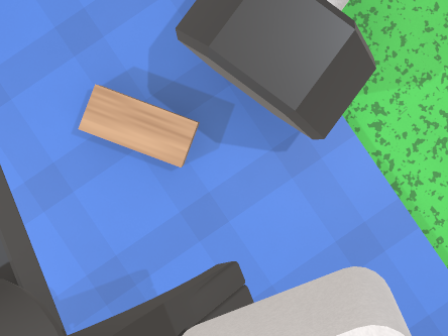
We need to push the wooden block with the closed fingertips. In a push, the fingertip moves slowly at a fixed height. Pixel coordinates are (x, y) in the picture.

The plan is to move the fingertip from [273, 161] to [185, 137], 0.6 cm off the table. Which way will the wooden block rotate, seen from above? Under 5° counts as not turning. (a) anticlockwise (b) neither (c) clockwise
b
